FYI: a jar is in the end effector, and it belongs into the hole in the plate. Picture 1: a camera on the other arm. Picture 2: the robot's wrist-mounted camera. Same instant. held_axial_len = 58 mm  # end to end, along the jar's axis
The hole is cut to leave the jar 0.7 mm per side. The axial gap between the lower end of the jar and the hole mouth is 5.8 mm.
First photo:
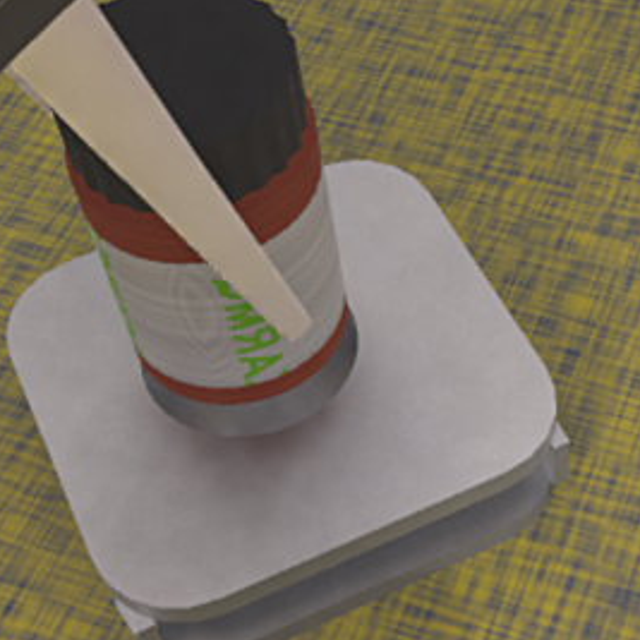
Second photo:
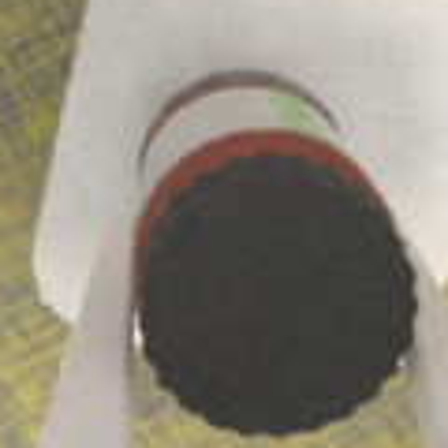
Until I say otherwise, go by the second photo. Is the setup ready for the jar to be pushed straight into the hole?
Yes. It's lined up and straight, so guide it straight in.
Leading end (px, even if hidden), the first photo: (242, 324)
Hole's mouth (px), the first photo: (249, 346)
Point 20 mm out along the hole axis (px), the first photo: (229, 272)
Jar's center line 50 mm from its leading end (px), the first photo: (183, 107)
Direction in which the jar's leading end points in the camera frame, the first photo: [0.03, 0.55, 0.83]
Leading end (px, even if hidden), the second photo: (243, 182)
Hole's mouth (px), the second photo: (243, 173)
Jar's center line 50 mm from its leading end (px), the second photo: (272, 289)
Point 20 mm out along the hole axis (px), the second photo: (252, 206)
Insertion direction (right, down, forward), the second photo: [0.01, -0.29, 0.96]
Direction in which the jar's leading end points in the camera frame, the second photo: [0.01, -0.28, 0.96]
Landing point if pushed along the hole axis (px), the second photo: (241, 173)
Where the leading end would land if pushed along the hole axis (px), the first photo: (248, 345)
